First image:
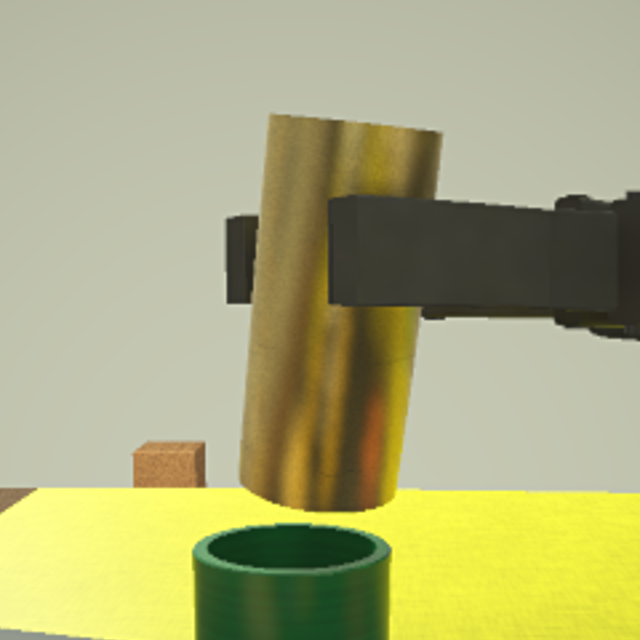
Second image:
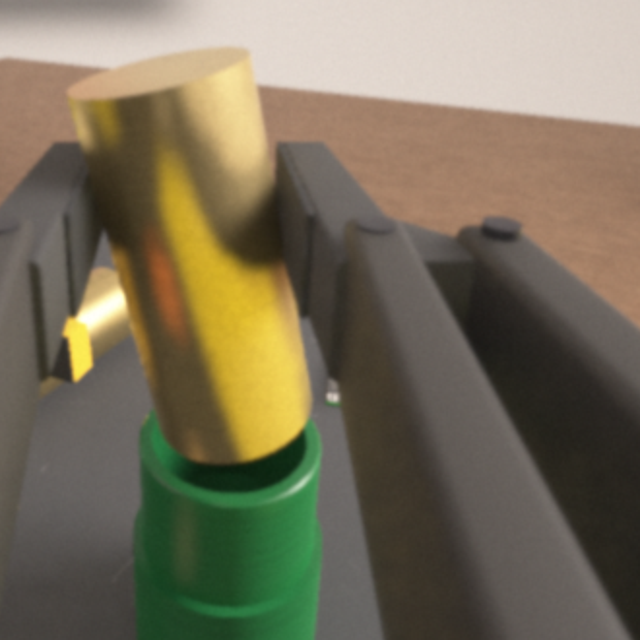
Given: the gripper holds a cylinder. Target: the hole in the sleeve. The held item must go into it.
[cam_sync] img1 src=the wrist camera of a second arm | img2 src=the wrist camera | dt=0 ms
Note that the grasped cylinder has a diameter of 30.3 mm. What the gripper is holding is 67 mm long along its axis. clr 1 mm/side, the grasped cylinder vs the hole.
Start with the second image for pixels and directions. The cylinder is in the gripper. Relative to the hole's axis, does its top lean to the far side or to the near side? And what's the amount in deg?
1° to the near side
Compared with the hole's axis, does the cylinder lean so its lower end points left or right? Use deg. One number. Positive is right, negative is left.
12
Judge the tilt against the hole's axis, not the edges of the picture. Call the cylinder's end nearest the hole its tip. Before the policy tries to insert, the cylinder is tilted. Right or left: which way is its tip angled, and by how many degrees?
Right, 12 degrees
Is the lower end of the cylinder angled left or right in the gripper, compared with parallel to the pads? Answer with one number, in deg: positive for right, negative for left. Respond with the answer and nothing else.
12
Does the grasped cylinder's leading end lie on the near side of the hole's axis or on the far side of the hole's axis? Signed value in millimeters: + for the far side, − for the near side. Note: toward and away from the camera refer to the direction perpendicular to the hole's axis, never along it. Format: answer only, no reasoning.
-5.7
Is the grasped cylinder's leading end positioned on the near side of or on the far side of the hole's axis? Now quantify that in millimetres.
5.7 mm to the near side
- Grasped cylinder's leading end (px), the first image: (317, 481)
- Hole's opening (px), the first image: (291, 545)
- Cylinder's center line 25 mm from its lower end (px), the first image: (331, 354)
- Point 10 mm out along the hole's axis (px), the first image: (291, 494)
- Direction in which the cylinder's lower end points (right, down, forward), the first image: [-0.09, 0.90, 0.42]
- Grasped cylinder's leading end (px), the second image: (234, 405)
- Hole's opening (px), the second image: (229, 435)
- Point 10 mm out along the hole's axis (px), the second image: (230, 395)
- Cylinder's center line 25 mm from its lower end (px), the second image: (209, 295)
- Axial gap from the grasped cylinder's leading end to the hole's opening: 11.9 mm
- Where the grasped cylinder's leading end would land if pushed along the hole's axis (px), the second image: (232, 454)
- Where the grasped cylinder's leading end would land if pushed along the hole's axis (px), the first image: (317, 541)
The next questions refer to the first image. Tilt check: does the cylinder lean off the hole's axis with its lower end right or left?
Left
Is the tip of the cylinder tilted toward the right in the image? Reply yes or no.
no
